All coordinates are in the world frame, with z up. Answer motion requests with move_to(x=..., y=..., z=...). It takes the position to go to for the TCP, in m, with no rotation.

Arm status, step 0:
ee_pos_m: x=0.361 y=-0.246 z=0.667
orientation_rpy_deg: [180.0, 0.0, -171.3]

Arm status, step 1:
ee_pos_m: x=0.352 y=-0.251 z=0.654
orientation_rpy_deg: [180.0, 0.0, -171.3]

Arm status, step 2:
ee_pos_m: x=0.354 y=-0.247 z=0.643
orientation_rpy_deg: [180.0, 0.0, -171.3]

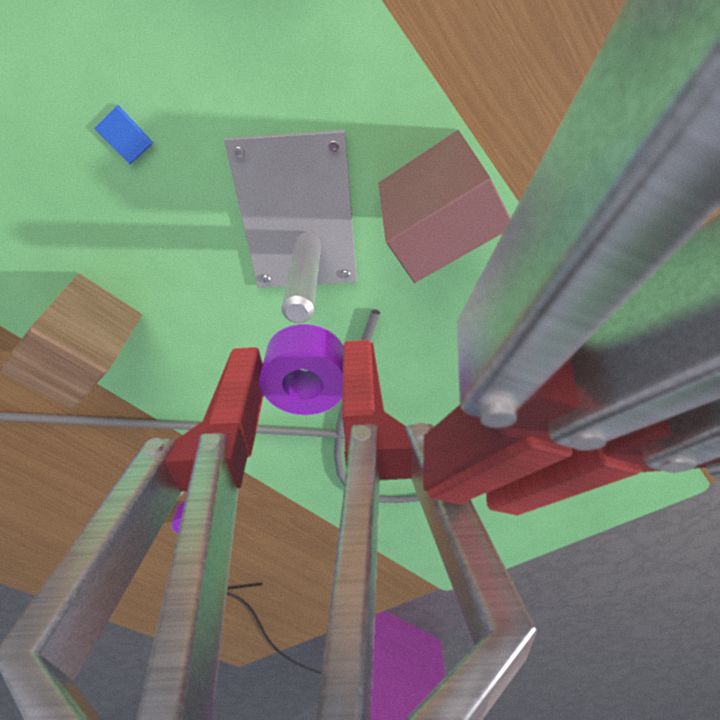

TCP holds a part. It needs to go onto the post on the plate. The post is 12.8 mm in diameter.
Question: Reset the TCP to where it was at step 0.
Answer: move_to(x=0.361, y=-0.246, z=0.667)
